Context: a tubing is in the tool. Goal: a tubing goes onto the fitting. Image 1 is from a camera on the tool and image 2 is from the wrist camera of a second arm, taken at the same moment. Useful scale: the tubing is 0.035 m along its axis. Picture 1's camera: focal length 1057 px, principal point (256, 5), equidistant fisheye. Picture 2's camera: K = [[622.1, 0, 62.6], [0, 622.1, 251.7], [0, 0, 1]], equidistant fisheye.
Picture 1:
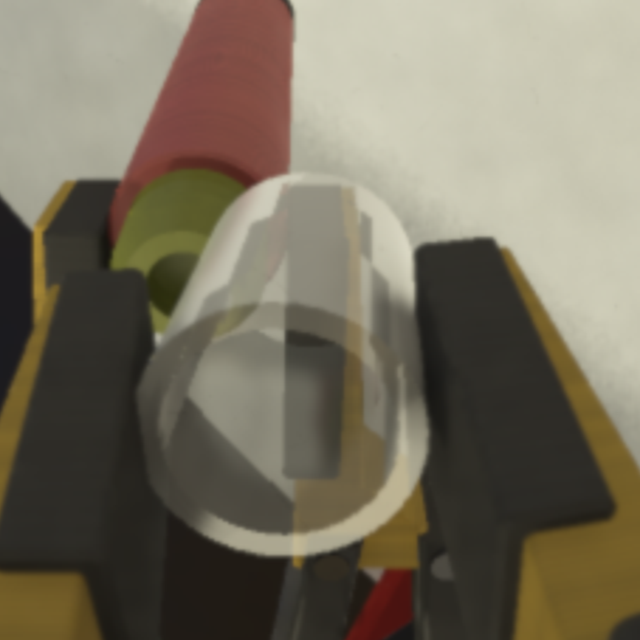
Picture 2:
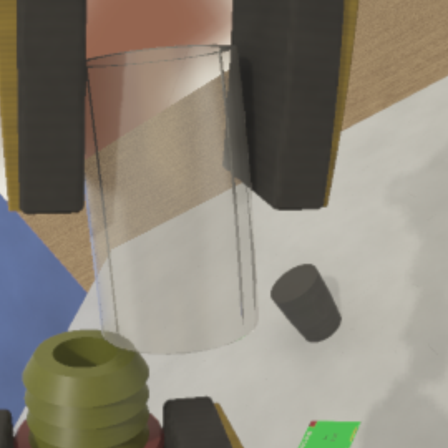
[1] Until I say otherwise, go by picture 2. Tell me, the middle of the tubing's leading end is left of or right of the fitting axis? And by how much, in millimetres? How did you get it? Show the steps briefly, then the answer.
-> Leading end at (180, 324), fitting at (84, 351)
Gap along the axis ≈ 1.6 mm
Pushed straight on, it lands at (179, 335)
Its miss has a component of 95.5 px right
Scale that way ≈ 7.58 px/mm
Offset = 95.5 / 7.58 = 12.6 mm
Final answer: right, 12.6 mm

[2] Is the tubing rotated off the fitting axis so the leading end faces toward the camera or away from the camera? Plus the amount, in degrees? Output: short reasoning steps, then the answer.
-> If it were straight, the tubing would be seen about 64° from end-on
It's seen about 70° from end-on
Its back end leans 70 - 64 = 6° away from the camera, so its leading end points toward the camera
Final answer: toward, 6 deg

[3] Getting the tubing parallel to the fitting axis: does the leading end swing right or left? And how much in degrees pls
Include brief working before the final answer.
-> Leading end at (180, 324)
30 mm back along its center line: (157, 96)
If it were straight, that would be at (178, 96)
The difference has a component of 19.1 px left
At about 8.12 px/mm, that's 19.1 / 8.12 = 2.4 mm
Its back end leans asin(2.4 / 30) = 5° that way, so its leading end points right
Final answer: left, 5 deg

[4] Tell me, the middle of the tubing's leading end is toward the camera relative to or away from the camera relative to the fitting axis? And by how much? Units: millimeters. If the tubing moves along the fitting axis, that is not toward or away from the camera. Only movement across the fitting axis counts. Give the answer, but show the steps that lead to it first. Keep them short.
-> Picture 2: leading end at (180, 324), fitting at (84, 351)
Picture 1: leading end at (309, 271), fitting at (185, 287)
Let g be the gap along the axis, d the offset away from picture 2's camera, and s the offset to the right in picture 2
s ≈ 12.6 mm
In picture 2 it looks 2.8 mm out along the axis: 0.88 g + 0.47 d - 0.04 s = 2.8
In picture 1 it looks -4.3 mm out along the axis: 0.48 g - 0.87 d - 0.11 s = -4.3
Solving: g = 1.5 mm, d = 4.2 mm
Final answer: away, 4.2 mm

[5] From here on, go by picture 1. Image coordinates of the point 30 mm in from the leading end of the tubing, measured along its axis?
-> (284, 404)

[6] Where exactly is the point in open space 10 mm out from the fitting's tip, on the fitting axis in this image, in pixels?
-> (174, 334)

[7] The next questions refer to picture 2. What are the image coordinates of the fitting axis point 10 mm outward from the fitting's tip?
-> (80, 280)

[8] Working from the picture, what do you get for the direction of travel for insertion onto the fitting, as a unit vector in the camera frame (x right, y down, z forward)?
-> [0.06, 0.94, 0.33]

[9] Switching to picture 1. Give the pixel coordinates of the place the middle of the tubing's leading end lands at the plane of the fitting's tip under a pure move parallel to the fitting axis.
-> (309, 264)

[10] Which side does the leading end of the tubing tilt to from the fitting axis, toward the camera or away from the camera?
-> away

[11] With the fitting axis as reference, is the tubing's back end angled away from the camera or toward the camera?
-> toward
